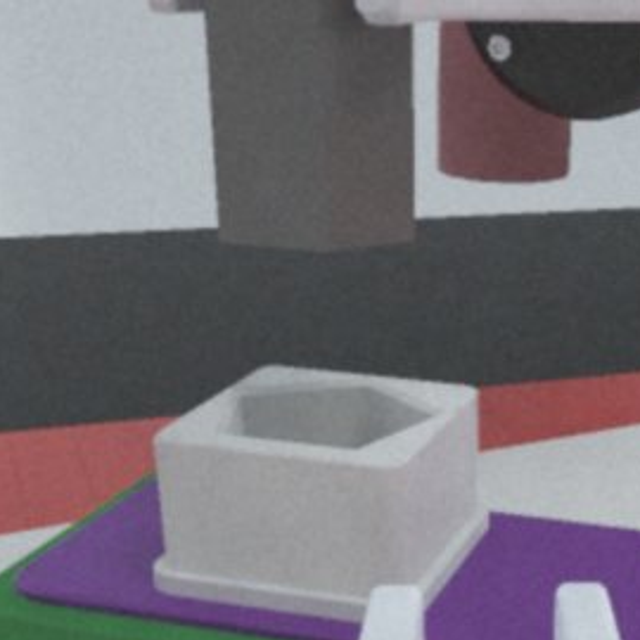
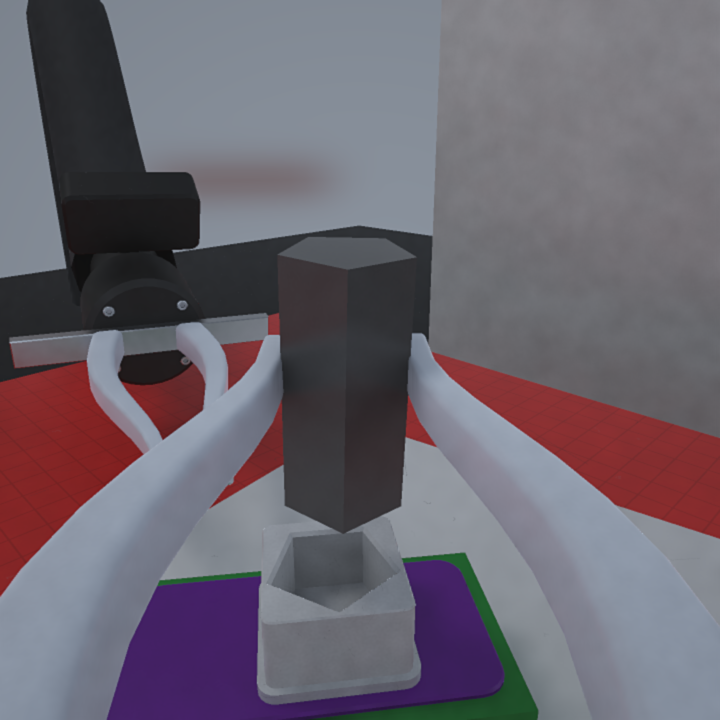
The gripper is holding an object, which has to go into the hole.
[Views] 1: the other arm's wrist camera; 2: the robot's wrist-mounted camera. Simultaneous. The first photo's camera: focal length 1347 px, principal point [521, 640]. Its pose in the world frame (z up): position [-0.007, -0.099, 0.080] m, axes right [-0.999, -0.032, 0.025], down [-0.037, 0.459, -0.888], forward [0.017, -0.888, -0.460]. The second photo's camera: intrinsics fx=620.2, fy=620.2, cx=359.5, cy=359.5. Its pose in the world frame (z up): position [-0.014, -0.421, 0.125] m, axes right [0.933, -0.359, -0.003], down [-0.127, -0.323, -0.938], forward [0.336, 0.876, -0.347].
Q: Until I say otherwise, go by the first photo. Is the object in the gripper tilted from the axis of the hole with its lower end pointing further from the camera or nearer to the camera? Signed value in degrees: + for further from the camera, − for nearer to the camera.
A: -4
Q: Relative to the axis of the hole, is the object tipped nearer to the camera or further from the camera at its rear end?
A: further
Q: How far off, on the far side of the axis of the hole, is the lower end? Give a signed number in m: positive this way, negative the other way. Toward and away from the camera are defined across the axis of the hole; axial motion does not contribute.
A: 0.0058
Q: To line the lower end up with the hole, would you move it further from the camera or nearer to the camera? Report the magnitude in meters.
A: nearer, 0.0058 m
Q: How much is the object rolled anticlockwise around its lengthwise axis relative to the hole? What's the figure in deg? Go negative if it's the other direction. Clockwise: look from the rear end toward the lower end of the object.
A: -6
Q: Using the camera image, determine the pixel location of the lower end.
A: [315, 237]
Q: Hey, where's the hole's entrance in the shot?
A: [324, 410]
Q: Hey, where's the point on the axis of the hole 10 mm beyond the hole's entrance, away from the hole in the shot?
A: [321, 344]
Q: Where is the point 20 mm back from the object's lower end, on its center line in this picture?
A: [309, 87]
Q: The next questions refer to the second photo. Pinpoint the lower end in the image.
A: [343, 494]
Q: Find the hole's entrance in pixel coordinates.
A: [332, 562]
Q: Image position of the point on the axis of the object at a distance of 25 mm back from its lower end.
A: [344, 403]
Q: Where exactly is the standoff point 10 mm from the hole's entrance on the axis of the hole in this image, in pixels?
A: [331, 530]
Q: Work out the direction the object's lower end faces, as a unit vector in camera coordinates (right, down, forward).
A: [-0.02, 0.91, 0.40]
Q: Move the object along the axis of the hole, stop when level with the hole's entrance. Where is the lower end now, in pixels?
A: [344, 575]
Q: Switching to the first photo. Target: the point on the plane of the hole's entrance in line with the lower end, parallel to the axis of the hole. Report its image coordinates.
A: [322, 398]
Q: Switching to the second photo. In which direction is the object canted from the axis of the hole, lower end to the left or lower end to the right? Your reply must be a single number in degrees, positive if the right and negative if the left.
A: -1
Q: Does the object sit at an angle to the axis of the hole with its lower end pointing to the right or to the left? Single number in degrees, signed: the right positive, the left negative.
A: -1
